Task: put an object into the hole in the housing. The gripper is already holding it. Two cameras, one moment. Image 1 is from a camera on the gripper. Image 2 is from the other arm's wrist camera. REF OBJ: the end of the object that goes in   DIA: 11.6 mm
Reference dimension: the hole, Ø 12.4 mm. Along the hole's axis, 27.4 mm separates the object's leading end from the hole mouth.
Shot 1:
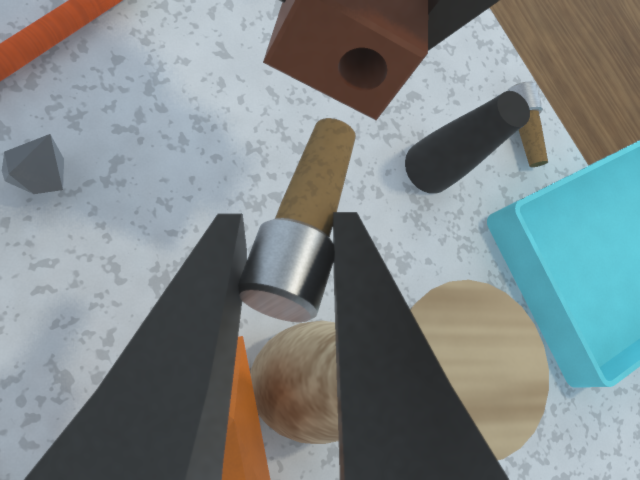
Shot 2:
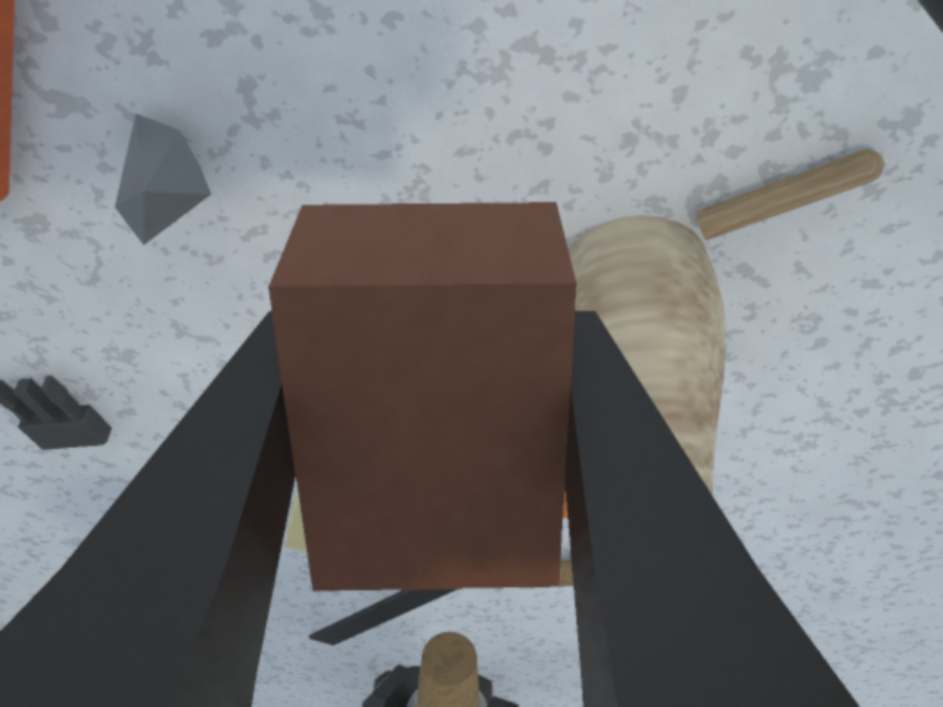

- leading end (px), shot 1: (335, 132)
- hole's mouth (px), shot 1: (362, 69)
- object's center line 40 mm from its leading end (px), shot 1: (278, 295)
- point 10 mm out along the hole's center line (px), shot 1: (359, 93)
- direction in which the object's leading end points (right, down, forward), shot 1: [0.28, -0.86, 0.42]
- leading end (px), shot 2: (449, 658)
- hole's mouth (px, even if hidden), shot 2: (474, 535)
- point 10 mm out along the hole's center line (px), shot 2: (475, 583)
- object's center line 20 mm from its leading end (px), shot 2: (447, 702)
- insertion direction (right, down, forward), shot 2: [0.00, -0.85, -0.52]
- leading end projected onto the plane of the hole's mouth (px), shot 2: (445, 535)
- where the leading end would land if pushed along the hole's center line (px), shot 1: (346, 62)
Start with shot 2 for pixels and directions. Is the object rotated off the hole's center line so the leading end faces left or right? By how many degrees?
right, 2 deg
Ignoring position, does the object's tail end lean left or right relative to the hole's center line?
left
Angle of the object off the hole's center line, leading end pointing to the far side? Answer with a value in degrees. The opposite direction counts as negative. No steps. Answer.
-17
